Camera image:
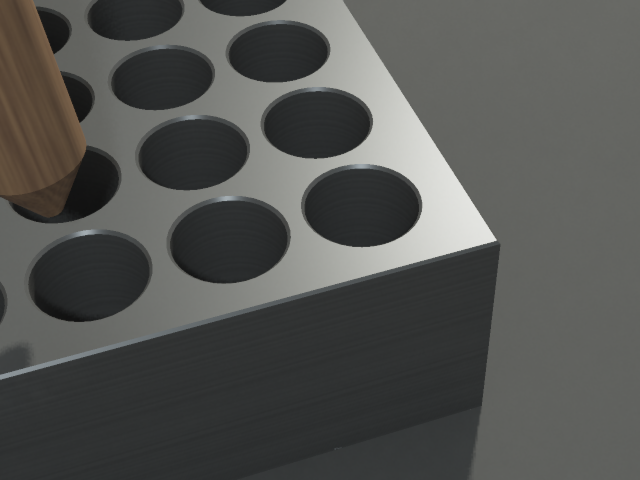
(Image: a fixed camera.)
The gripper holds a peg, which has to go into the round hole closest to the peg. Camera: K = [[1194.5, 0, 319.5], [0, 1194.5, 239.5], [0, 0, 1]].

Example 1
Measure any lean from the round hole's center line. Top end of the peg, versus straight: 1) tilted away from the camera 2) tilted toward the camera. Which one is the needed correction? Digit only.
2
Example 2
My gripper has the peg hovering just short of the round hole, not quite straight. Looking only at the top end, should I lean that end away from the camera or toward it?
Toward the camera.
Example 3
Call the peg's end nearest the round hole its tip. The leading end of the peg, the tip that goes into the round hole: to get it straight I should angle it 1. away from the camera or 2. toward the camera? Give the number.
1
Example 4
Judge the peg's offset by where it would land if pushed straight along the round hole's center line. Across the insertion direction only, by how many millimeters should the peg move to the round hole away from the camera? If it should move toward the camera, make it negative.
-1.6 mm
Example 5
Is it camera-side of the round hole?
No.
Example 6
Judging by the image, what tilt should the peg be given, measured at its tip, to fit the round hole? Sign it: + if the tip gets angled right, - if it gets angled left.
-7.0°
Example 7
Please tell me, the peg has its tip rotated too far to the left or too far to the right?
Too far to the right.
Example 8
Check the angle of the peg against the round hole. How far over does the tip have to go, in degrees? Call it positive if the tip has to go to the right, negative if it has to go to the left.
-7.0°
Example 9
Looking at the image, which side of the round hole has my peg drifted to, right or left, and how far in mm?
Left, 3.5 mm
